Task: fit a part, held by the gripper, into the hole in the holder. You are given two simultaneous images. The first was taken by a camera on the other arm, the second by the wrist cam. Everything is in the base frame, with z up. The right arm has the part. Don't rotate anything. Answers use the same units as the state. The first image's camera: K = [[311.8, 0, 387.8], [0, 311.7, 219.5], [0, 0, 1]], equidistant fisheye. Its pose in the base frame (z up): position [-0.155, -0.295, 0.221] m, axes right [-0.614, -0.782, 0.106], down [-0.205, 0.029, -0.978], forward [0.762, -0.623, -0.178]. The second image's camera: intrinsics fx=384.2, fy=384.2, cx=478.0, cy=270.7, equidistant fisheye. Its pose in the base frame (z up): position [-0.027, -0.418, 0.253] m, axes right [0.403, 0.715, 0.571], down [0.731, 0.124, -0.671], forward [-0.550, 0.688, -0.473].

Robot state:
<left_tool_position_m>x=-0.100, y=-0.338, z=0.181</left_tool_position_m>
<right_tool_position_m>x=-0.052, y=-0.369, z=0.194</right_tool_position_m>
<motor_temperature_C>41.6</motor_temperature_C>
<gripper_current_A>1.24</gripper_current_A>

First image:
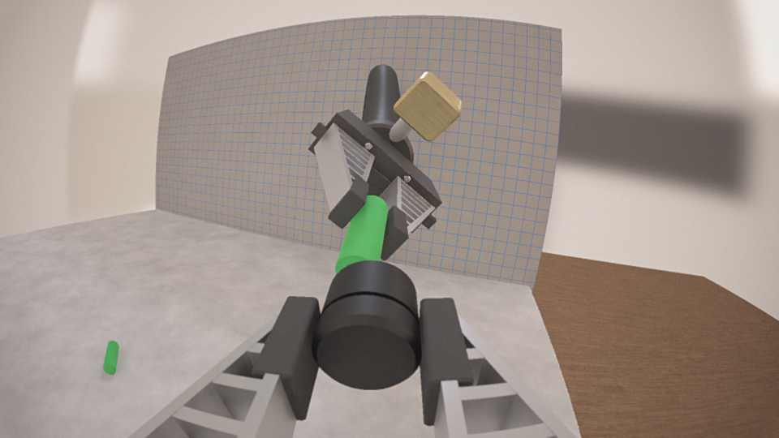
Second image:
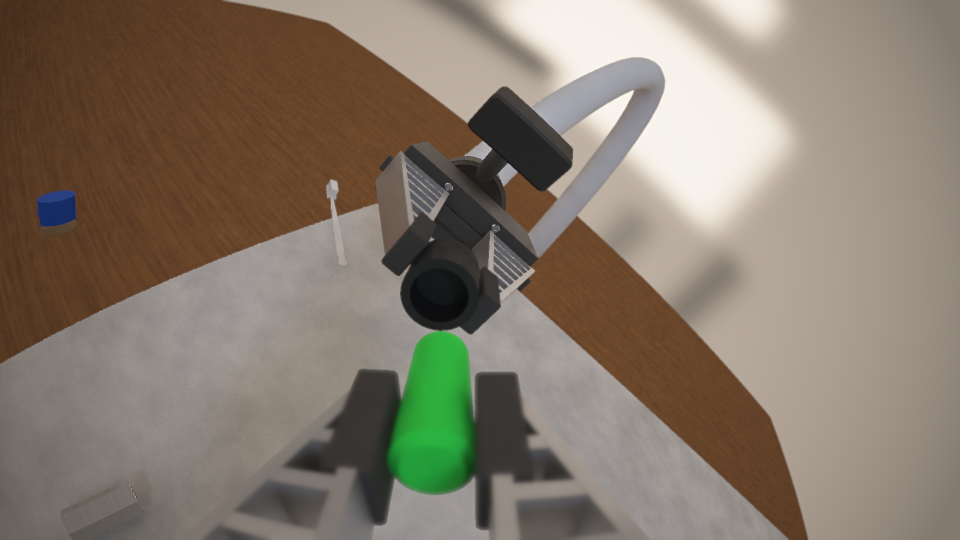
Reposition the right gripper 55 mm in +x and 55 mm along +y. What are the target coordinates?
x=0.003, y=-0.314, z=0.194
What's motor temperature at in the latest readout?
41.6 C
